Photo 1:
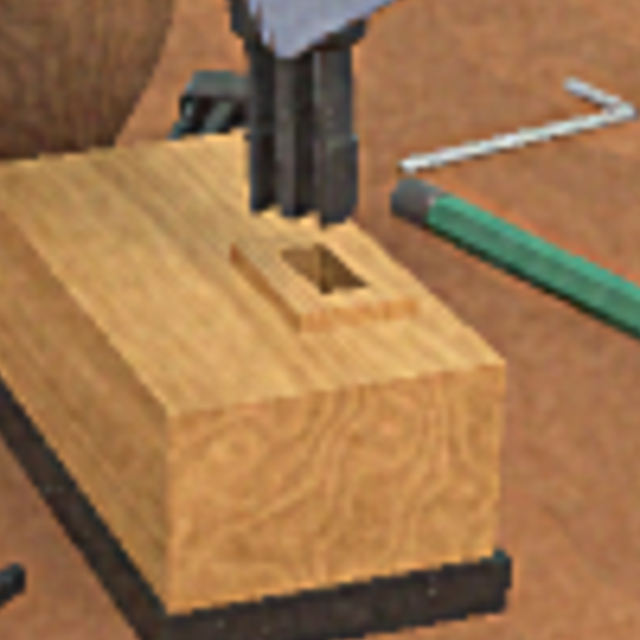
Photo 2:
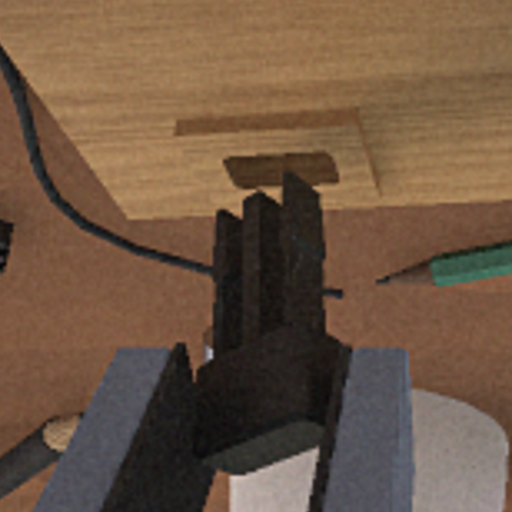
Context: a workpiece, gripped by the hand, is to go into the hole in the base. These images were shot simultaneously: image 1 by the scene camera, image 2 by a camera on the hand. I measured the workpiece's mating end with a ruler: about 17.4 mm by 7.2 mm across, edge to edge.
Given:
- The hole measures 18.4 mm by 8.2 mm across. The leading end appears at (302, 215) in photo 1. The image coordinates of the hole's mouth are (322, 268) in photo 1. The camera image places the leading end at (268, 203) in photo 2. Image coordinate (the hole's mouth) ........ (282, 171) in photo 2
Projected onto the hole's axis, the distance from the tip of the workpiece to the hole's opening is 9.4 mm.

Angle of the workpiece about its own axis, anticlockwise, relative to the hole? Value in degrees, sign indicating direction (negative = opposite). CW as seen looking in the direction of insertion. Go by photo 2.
26.0
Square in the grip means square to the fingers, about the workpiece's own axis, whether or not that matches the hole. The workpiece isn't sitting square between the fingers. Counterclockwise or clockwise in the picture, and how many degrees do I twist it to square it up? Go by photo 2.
Clockwise, 31.8°
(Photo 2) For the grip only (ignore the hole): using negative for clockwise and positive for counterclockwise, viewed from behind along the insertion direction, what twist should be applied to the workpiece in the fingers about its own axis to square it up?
-31.8°
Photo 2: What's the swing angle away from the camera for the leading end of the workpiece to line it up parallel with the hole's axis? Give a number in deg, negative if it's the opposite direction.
-2.7
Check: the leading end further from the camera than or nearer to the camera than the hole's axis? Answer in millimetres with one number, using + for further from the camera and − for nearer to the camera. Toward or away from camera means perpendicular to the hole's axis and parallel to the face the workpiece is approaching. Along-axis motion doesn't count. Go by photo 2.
-3.2
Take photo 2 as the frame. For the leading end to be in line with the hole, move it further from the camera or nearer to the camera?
Further
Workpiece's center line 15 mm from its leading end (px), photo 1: (300, 119)
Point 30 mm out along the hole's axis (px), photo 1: (327, 83)
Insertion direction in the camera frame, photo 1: [0.03, 0.89, 0.46]
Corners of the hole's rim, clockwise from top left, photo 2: (219, 157), (330, 151), (342, 184), (236, 189)
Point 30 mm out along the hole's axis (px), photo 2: (260, 327)
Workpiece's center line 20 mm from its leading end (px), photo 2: (268, 310)
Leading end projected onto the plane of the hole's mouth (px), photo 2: (274, 156)
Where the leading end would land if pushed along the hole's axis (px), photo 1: (301, 272)
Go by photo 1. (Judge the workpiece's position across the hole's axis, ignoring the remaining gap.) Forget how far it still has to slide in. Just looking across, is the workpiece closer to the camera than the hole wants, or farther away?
closer
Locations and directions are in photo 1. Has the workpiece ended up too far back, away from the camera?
No
